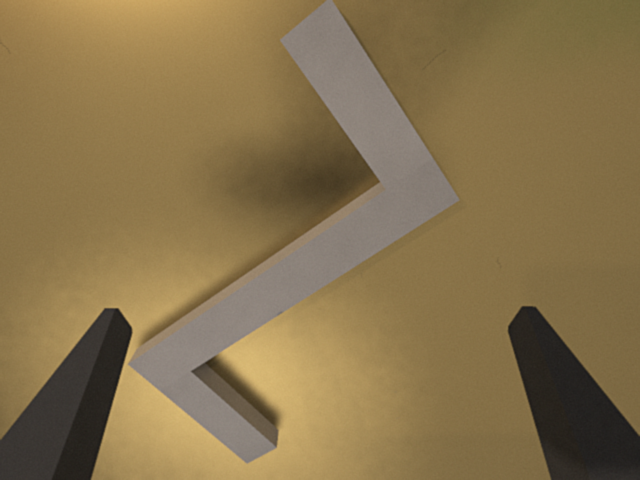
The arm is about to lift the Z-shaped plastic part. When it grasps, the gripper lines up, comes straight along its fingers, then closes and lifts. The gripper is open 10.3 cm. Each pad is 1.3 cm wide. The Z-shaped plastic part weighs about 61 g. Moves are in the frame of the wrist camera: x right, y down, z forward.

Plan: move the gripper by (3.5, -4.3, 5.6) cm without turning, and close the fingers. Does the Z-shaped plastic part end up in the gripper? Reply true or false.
true
